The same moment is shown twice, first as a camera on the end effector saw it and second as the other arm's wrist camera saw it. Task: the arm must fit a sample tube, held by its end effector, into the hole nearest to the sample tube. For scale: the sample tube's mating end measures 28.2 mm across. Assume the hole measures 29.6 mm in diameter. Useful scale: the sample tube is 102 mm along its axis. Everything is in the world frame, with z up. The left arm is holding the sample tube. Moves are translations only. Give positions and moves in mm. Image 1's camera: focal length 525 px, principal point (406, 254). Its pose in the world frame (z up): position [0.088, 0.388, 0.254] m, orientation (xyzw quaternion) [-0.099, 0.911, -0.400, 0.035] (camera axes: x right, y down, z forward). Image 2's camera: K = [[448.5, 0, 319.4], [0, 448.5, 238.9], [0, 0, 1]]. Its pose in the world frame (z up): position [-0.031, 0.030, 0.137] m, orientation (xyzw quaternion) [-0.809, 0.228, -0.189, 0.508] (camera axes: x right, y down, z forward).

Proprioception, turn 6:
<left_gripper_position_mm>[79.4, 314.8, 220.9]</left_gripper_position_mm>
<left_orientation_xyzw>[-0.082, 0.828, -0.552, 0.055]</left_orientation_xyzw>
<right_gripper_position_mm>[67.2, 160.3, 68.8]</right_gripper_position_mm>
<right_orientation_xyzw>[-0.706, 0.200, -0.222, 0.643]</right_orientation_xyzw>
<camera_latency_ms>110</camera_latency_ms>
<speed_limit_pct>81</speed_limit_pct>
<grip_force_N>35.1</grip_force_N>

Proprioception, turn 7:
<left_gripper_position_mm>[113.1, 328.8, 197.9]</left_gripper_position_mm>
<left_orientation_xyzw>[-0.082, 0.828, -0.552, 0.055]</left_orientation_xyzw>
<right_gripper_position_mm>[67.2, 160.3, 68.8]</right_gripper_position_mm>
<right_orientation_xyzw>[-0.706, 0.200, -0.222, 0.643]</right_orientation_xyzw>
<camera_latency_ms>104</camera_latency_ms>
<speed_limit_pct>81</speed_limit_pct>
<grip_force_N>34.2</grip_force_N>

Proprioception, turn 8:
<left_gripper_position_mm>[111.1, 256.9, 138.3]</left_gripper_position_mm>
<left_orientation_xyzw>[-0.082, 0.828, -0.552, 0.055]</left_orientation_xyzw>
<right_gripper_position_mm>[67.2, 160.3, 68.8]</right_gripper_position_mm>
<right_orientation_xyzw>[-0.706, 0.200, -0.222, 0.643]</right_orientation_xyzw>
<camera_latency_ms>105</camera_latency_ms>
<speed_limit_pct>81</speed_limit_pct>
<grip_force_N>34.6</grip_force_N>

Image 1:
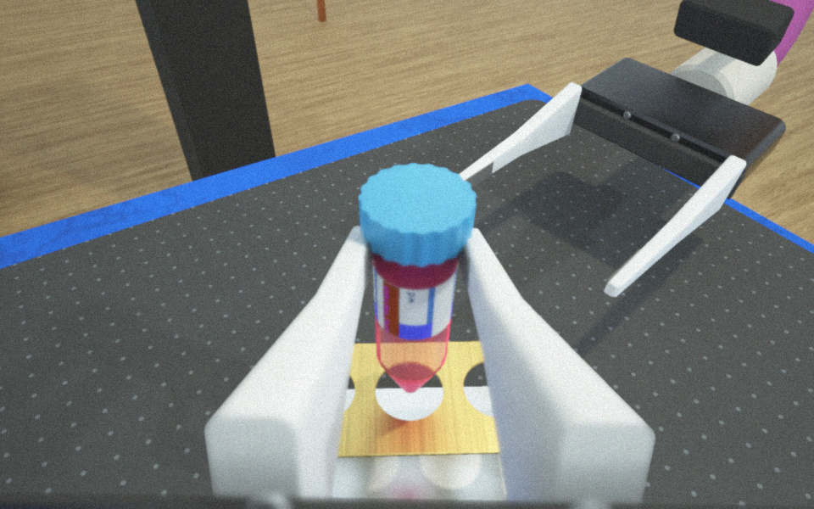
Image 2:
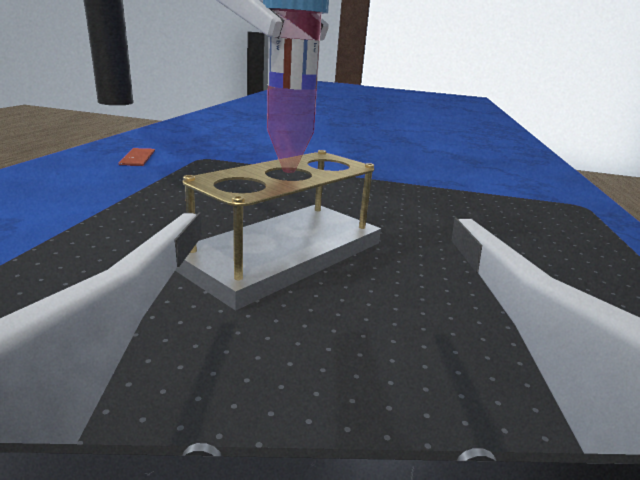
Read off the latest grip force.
34.6 N

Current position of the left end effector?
[111.1, 256.9, 138.3]
